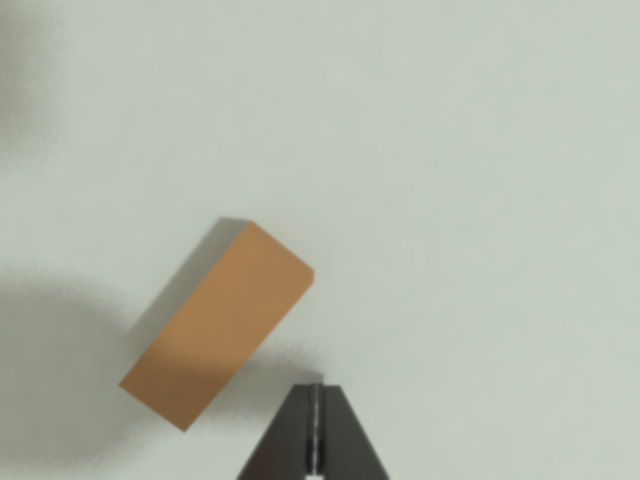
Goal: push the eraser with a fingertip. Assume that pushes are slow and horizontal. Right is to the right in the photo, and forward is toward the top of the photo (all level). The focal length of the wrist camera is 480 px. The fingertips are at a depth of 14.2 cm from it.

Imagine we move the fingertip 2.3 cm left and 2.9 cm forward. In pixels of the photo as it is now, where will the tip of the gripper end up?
[236, 306]

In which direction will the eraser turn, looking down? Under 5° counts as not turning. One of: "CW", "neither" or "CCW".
CCW

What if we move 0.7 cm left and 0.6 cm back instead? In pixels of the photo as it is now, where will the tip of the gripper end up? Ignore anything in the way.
[294, 416]

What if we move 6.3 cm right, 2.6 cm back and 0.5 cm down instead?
[515, 467]

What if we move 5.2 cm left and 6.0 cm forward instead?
[125, 194]

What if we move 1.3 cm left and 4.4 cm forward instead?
[267, 252]
